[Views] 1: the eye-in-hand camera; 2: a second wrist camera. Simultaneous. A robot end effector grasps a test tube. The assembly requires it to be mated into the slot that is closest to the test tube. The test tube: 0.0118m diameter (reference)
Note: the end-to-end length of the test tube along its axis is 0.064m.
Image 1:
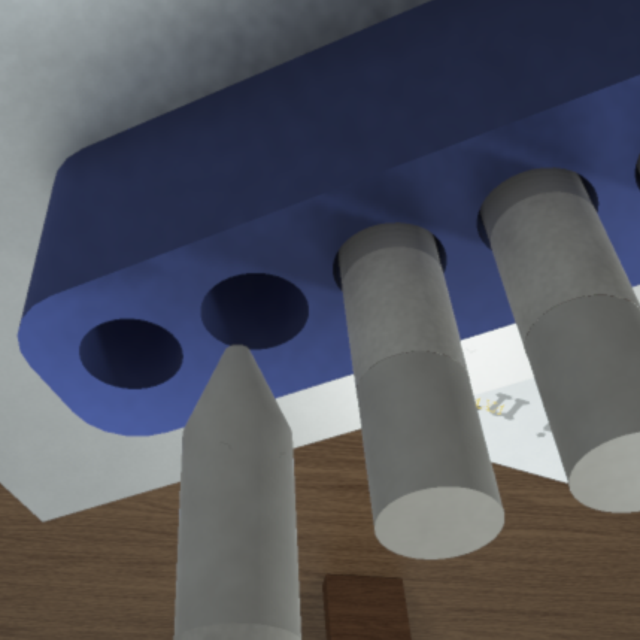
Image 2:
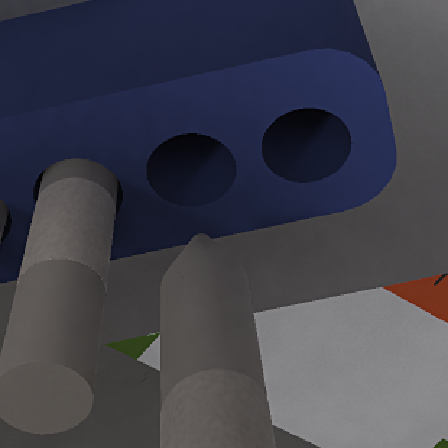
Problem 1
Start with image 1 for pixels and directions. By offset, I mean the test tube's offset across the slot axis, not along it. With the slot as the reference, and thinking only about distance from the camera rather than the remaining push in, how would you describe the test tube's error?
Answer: Closer to the camera than the target

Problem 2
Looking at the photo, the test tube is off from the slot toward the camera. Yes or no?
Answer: Yes

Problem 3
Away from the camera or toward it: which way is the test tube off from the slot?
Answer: toward

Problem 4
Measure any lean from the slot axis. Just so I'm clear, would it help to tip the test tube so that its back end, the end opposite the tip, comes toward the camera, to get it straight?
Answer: Yes

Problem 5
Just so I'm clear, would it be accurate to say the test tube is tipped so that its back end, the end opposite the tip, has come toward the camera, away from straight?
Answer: No

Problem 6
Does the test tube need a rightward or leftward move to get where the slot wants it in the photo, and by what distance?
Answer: Rightward, 2.2 mm

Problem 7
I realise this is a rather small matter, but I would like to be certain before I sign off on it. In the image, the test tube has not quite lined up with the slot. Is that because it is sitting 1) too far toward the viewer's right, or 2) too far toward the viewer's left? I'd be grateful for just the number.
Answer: 2

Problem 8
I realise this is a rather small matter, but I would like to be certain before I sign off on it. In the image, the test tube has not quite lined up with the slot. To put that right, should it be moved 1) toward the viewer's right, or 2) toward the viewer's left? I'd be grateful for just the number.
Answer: 1
